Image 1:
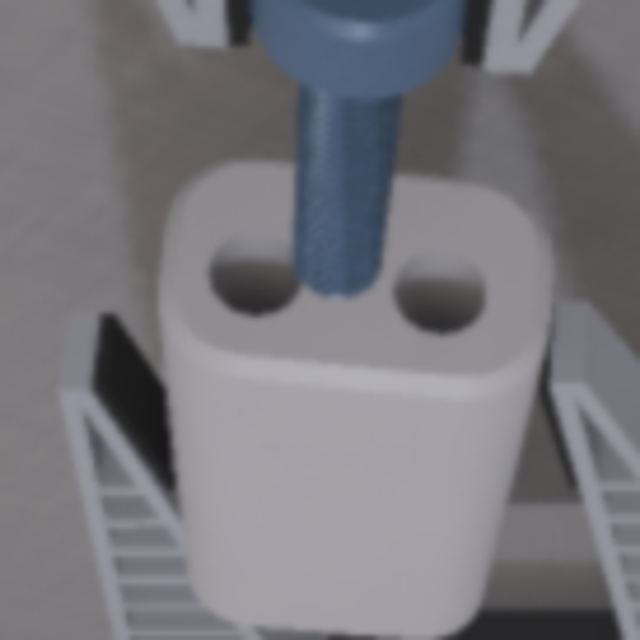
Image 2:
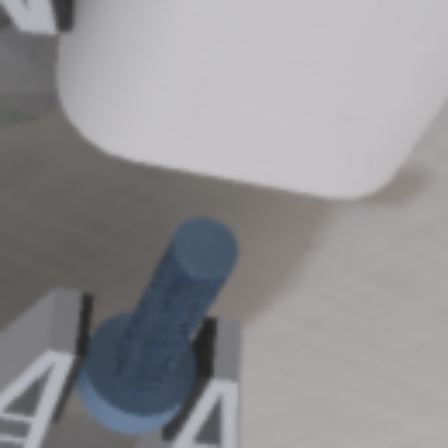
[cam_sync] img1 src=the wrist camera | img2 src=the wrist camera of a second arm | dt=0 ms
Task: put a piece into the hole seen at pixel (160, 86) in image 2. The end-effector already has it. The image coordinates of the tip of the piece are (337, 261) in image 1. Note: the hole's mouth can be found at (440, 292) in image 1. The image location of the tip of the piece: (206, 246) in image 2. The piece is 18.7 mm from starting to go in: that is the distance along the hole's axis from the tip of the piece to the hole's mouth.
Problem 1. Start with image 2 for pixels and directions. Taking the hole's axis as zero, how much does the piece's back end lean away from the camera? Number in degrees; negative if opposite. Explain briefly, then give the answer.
Tip at (206, 246)
30 mm back along its center line: (152, 343)
If it were straight, that would be at (155, 344)
The difference has a component of 0.1 px closer to the camera
At about 6.88 px/mm, that's 0.1 / 6.88 = 0.0 mm
Its back end leans asin(0.0 / 30) = 0° that way
Final answer: 0
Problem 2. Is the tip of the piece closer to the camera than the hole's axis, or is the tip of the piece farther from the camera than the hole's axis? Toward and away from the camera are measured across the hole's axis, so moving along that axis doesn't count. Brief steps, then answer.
Image 2: tip at (206, 246), hole at (160, 86)
Image 1: tip at (337, 261), hole at (440, 292)
Let g be the gap along the axis, d the offset away from image 2's camera, and s the offset to the right in image 2
s ≈ 11.6 mm
In image 2 it looks 14.6 mm out along the axis: 0.55 g - 0.84 d + 0.05 s = 14.6
In image 1 it looks 1.3 mm out along the axis: 0.47 g + 0.82 d - 0.32 s = 1.3
Solving: g = 18.6 mm, d = -4.5 mm
Final answer: closer
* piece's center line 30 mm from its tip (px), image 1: (353, 63)
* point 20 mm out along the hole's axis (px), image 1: (455, 185)
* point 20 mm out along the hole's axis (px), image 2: (125, 176)
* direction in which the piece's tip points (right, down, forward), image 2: [0.37, -0.30, -0.88]
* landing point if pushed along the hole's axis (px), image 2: (246, 169)
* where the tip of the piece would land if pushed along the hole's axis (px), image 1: (332, 356)
